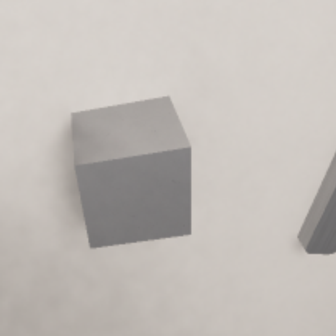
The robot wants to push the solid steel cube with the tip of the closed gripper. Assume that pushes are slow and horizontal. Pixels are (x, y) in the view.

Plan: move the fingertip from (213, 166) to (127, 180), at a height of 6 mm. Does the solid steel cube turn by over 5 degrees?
Yes
